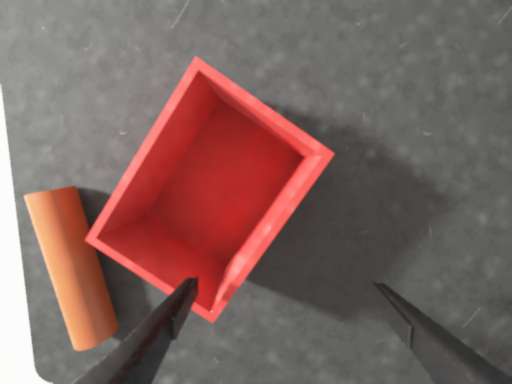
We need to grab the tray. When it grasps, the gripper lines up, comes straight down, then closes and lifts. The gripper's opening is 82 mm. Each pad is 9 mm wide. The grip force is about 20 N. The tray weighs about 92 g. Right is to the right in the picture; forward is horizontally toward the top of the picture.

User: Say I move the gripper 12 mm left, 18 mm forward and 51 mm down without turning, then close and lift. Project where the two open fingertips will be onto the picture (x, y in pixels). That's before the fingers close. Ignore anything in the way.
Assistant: [199, 221] and [322, 224]

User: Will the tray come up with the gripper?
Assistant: Yes

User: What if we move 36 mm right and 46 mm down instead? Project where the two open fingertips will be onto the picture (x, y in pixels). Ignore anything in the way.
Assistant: [270, 251] and [397, 254]

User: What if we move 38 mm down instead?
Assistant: [214, 255] and [345, 259]

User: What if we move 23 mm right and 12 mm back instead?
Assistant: [246, 309] and [417, 314]

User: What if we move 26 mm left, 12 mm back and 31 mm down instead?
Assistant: [169, 278] and [304, 282]
